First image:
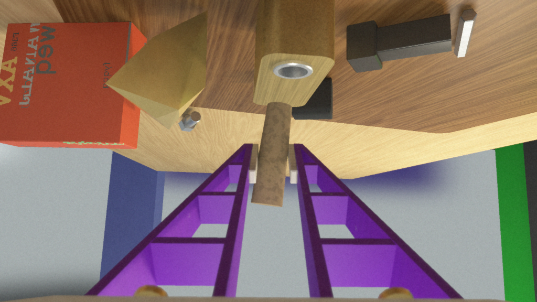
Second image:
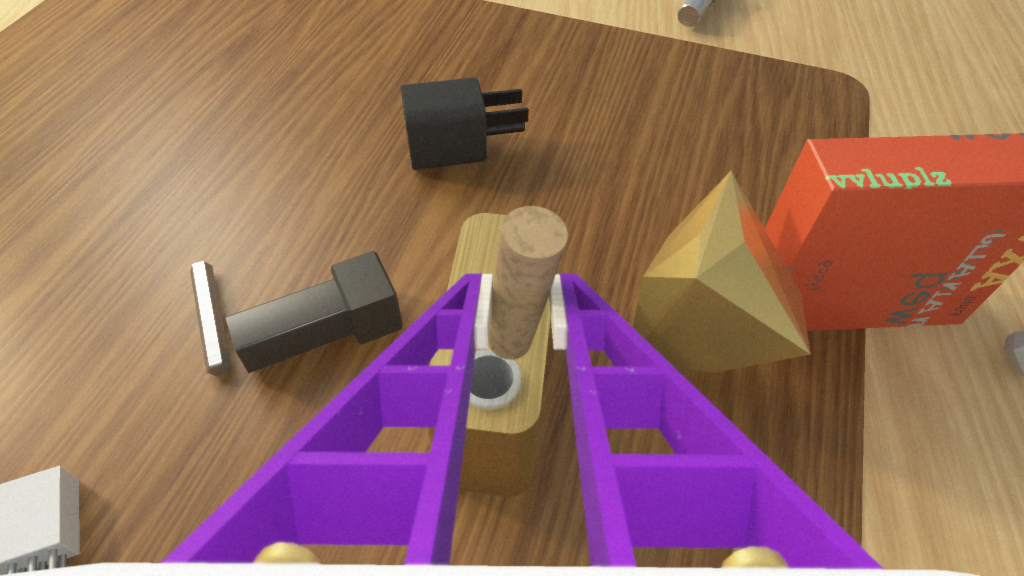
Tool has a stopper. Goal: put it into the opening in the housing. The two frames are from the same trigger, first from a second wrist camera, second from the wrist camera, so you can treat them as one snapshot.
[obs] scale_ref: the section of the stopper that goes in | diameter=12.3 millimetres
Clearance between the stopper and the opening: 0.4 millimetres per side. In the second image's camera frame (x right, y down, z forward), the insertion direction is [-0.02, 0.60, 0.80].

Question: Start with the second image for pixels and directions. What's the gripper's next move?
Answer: Swing the stopper's tail end 6 degrees left and 2 degrees away from the camera, pivoting on its tip. Move the stopper 0.52 cm left and 0.19 cm toward the camera. Then slide it straight in.
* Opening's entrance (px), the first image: (292, 72)
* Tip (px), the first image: (279, 106)
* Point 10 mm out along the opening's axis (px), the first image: (292, 94)
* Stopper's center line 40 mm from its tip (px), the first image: (267, 198)
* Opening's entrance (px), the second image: (488, 376)
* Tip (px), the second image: (509, 340)
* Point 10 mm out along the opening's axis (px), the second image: (488, 357)
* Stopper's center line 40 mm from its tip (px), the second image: (533, 239)
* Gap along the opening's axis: 1.47 cm
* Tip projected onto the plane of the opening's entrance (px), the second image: (508, 370)
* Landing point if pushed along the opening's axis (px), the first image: (280, 73)
